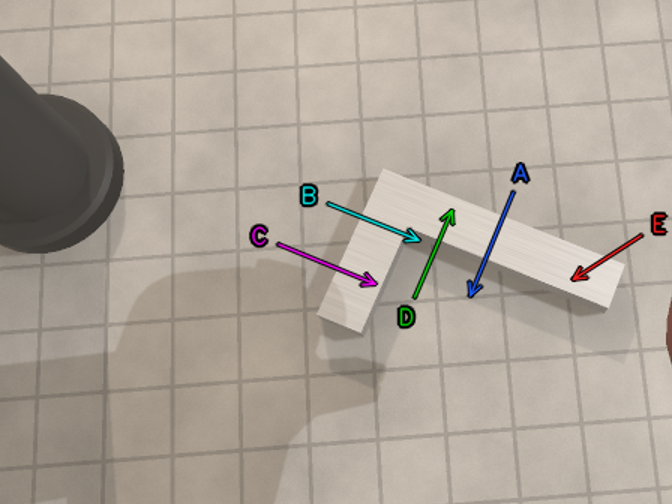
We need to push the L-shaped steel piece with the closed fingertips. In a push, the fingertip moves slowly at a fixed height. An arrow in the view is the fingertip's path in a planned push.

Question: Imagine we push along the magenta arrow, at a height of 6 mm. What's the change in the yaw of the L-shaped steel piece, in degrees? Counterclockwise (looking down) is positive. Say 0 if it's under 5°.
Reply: 11

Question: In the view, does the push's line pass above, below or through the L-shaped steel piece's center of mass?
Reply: Below it

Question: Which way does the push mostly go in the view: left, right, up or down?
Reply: right
